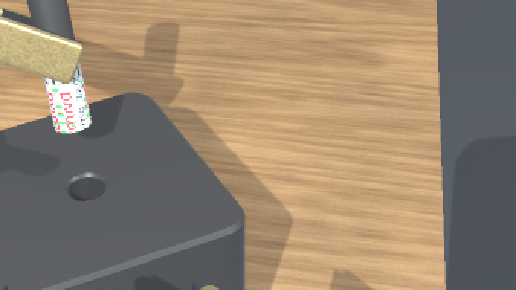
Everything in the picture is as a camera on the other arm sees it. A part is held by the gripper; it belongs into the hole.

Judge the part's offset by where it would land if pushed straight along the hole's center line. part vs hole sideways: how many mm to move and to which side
1 mm, right

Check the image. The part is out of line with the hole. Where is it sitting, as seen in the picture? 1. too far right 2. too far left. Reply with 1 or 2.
2

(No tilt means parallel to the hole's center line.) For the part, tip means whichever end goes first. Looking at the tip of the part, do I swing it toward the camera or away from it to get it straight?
Away

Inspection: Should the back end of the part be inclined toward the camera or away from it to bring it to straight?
The back end should be inclined 14° toward the camera.

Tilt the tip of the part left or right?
Left

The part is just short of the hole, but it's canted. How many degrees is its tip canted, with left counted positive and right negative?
-4°

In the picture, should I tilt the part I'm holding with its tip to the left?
Yes

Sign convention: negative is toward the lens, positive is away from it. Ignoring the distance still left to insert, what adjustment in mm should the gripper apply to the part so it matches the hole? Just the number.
-9

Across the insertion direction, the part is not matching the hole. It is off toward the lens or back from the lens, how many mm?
Back from the lens, 9 mm.
